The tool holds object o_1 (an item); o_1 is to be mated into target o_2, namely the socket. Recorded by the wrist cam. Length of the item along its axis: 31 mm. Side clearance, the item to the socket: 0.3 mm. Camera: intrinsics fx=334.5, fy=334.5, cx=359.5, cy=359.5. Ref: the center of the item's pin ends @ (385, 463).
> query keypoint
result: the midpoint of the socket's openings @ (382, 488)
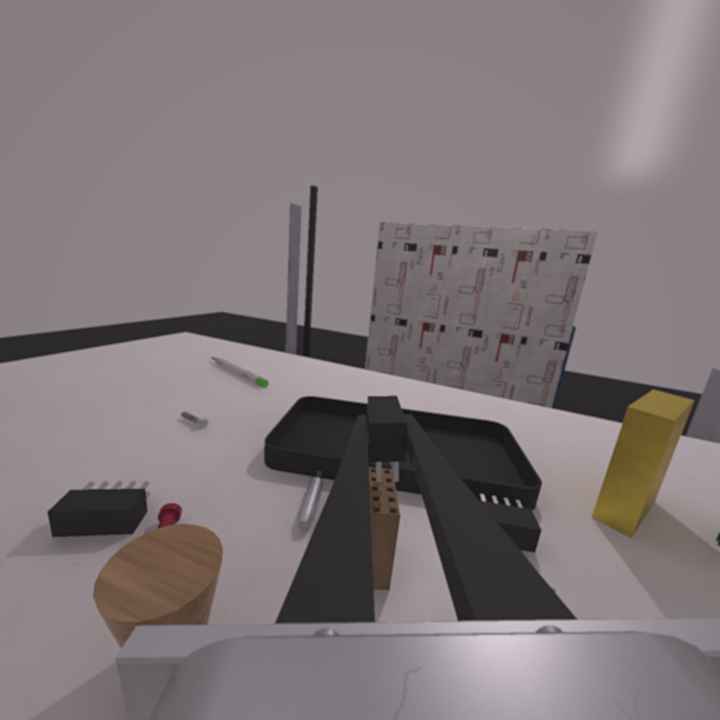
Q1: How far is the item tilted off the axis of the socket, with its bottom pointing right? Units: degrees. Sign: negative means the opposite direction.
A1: +7
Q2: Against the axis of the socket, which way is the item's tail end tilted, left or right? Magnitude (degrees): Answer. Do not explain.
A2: left, 7 deg
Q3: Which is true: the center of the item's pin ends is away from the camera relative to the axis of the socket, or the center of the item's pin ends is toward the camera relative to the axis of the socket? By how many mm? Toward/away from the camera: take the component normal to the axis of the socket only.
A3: away, 1 mm
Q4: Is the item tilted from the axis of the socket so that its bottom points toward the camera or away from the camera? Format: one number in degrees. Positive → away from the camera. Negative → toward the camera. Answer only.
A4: -4
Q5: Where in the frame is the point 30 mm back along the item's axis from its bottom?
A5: (384, 409)
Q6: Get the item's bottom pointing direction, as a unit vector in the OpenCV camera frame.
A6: [0.02, 0.98, 0.19]
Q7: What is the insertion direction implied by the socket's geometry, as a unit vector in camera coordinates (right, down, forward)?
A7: [-0.09, 0.96, 0.27]
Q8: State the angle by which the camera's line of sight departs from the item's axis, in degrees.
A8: 62 deg
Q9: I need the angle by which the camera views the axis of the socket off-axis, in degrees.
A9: 54 deg
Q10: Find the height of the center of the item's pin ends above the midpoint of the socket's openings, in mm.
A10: 14 mm
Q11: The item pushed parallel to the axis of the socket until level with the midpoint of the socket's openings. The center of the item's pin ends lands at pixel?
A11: (382, 487)
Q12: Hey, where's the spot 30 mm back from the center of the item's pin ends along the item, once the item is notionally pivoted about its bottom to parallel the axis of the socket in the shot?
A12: (391, 411)
